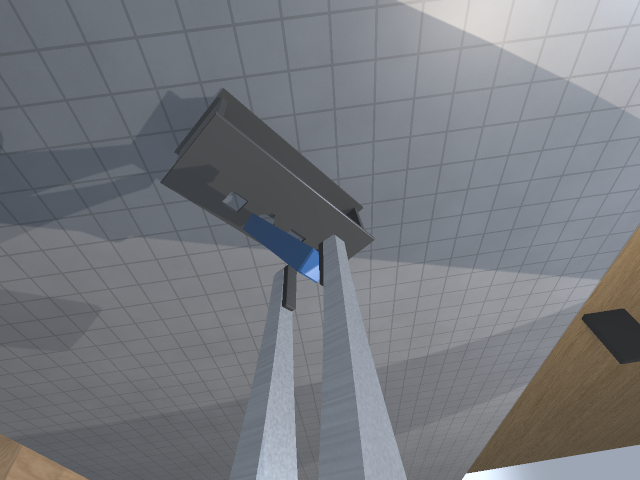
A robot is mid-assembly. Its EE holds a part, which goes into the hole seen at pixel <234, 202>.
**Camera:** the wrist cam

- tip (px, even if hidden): (254, 225)
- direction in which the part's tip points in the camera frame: [-0.47, -0.24, 0.85]
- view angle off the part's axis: 22.0 deg
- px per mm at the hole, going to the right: 2.1
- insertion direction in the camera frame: [-0.11, -0.64, 0.76]
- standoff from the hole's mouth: 8.9 mm
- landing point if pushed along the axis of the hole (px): (255, 214)
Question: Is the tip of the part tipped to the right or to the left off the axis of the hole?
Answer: left
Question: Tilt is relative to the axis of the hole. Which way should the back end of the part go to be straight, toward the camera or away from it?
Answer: Away from the camera, by 26.8°.
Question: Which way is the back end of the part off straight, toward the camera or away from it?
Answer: Toward the camera, by 26.8°.
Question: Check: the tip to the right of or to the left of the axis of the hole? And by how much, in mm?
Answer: 10.5 mm right
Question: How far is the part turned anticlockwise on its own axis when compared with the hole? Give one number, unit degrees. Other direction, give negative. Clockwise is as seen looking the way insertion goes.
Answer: -0.5
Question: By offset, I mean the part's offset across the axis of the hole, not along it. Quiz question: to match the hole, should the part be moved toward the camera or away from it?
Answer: Toward it
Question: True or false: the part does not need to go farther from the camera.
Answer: True
